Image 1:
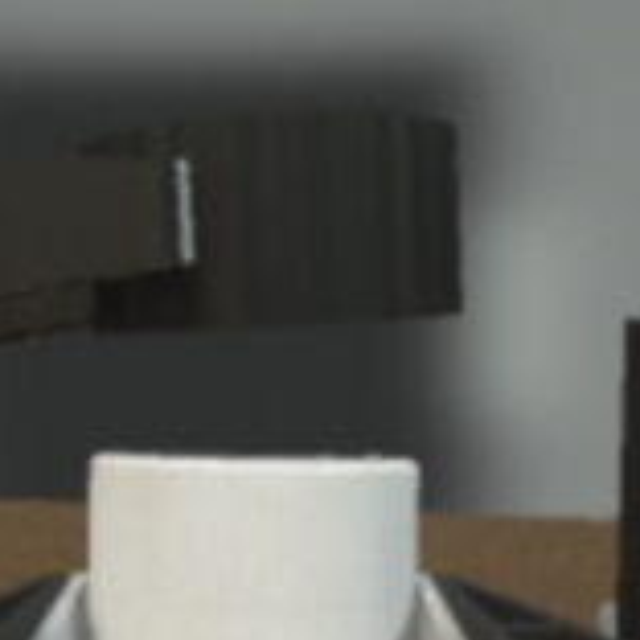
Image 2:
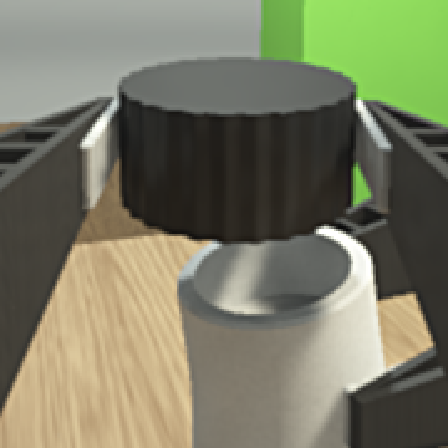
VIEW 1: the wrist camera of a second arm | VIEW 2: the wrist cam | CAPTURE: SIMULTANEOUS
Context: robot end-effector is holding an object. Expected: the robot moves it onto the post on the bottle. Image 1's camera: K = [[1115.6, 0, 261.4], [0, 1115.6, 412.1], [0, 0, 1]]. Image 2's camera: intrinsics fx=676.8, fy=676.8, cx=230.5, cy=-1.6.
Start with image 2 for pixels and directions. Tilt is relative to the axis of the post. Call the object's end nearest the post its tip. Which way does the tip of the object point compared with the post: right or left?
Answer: Left
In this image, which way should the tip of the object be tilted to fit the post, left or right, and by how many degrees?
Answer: Right, 8 degrees
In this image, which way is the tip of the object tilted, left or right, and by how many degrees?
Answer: Left, 8 degrees
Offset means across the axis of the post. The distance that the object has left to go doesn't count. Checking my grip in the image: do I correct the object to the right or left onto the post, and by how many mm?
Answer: Right, 4.2 mm
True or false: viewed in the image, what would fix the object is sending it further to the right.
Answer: True
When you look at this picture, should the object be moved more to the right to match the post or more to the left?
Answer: right
